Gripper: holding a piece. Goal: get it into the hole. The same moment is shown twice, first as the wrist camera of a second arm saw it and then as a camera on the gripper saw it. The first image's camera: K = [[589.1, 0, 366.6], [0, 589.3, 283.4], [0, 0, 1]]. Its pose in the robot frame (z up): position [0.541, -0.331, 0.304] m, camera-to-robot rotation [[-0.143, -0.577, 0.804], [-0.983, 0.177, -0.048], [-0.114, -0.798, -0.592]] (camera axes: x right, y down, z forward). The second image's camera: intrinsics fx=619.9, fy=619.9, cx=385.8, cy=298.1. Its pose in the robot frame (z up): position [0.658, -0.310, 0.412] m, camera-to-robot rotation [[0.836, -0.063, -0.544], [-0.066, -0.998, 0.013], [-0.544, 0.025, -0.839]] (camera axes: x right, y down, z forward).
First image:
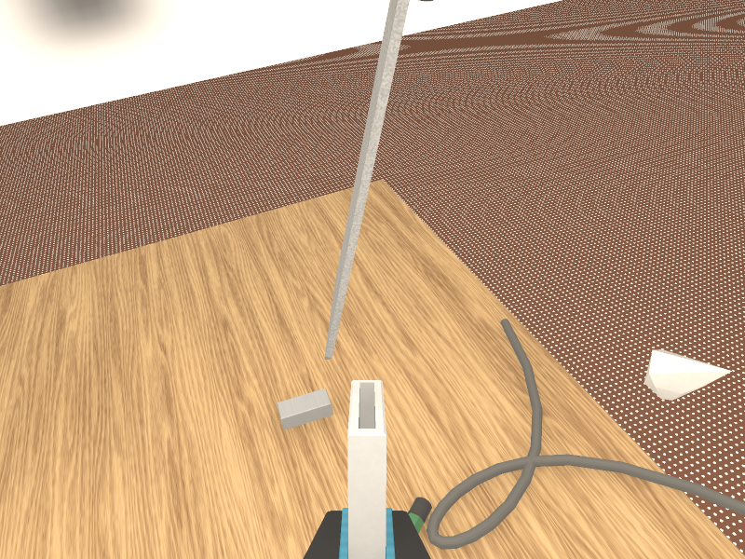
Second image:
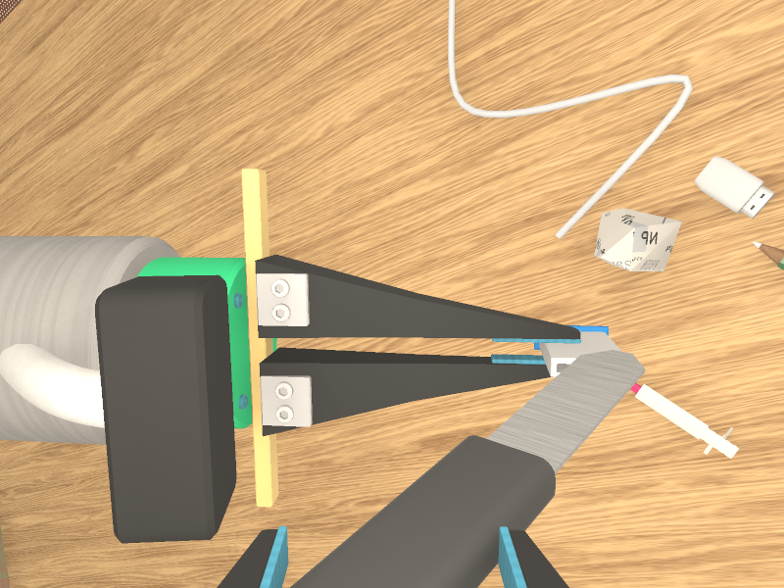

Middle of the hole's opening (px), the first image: [367, 403]
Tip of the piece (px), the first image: [327, 347]
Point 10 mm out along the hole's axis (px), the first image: [367, 346]
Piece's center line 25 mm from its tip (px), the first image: [349, 239]
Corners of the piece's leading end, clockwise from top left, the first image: [327, 336], [330, 336], [327, 359], [324, 359]
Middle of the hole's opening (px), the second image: [590, 368]
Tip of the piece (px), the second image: [622, 352]
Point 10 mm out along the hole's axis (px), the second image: [596, 378]
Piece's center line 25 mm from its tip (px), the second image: [585, 389]
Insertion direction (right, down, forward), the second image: [0.15, -0.16, 0.98]
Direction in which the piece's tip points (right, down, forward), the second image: [0.63, -0.30, 0.71]
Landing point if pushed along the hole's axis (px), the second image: [617, 346]
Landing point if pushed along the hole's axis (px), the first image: [328, 387]

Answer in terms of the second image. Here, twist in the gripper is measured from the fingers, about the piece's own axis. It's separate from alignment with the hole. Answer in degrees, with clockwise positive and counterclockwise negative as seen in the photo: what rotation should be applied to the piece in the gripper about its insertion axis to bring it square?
+6°

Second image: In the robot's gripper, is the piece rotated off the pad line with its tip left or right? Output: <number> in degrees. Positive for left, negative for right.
-39

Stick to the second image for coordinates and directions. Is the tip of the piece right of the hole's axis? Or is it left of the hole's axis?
Right

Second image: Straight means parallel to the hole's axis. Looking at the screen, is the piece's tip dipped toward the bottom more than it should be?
No

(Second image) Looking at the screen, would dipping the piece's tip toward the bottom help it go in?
Yes

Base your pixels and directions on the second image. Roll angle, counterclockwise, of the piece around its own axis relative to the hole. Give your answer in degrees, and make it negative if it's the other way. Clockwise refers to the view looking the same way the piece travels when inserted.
0

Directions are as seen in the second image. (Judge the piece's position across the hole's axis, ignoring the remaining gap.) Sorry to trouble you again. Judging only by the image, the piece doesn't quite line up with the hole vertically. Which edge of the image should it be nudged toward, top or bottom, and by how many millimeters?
Bottom, 7.0 mm

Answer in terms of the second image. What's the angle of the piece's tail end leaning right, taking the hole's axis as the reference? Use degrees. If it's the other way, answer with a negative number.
-31

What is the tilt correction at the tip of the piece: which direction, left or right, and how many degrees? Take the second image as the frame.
Left, 31°

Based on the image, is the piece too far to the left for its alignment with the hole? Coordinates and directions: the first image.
Yes
